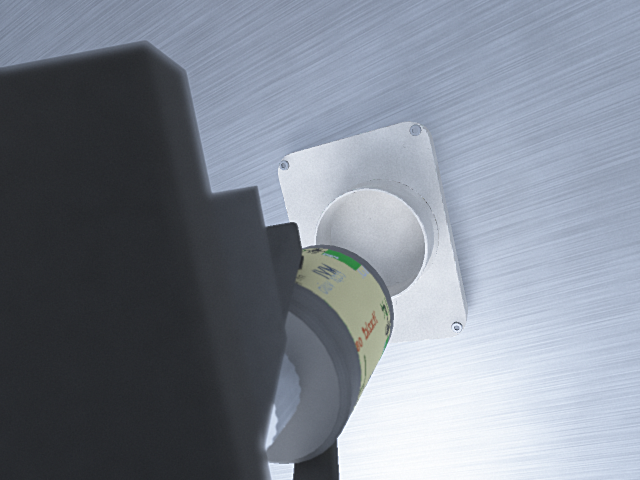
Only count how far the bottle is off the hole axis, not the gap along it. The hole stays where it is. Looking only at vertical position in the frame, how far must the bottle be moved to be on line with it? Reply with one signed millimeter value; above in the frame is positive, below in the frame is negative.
+6.8 mm
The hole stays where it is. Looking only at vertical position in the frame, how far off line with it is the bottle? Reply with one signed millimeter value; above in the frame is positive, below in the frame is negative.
-6.8 mm
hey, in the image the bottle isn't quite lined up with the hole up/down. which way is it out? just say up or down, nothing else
down
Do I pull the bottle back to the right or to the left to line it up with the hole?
left
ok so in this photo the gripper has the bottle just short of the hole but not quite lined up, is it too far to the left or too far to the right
too far to the right
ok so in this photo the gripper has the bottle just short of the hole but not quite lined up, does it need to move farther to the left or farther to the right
farther to the left
